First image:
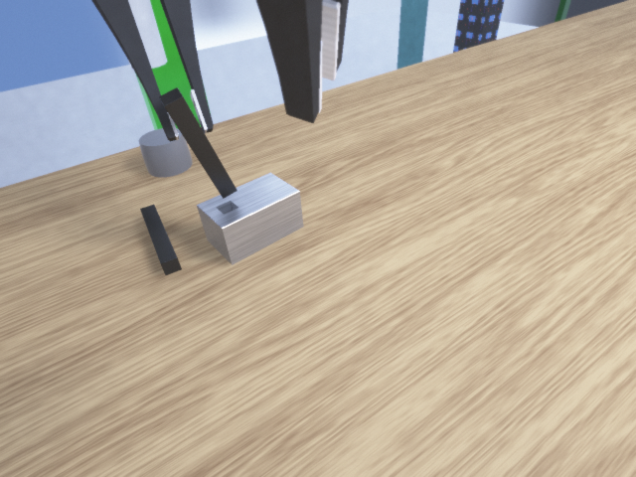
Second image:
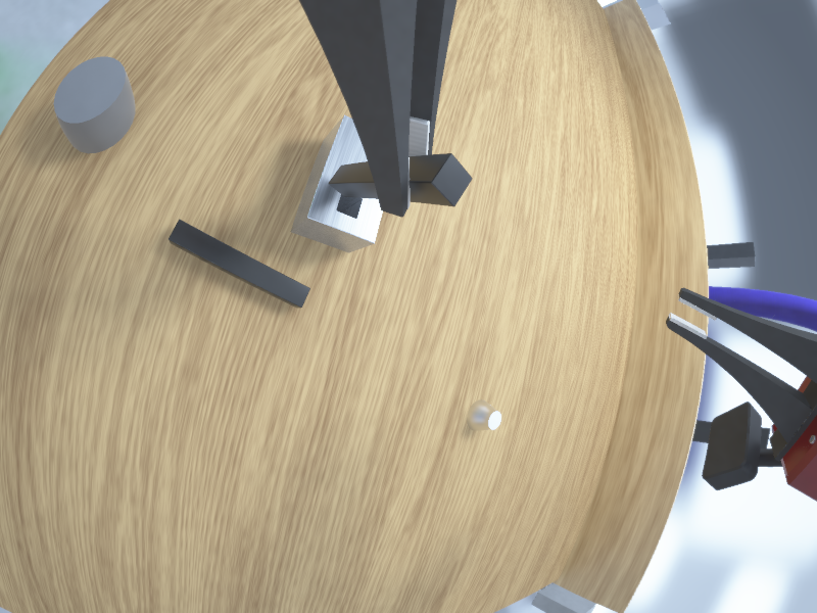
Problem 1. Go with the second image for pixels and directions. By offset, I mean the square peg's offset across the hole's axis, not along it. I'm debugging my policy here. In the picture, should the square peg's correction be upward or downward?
Downward
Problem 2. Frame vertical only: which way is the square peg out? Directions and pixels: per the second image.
Toward the top
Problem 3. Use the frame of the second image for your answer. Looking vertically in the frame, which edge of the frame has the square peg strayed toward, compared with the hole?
The top edge
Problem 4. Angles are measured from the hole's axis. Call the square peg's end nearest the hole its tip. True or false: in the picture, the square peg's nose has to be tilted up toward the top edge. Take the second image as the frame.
False
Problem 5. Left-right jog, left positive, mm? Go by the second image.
-7.2 mm
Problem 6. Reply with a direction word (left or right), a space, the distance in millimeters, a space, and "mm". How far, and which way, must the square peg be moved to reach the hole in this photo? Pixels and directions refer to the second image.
right 7.2 mm
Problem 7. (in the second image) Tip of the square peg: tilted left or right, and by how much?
Left by 2.2°
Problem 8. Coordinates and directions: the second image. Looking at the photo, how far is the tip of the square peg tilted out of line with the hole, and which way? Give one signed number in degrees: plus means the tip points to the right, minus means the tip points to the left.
-2.2°
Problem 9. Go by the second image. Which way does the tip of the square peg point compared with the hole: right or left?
Left
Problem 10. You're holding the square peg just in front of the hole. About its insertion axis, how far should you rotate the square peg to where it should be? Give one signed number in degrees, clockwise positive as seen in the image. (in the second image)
-12.3°
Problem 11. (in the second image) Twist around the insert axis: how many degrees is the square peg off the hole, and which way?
12.3°, clockwise
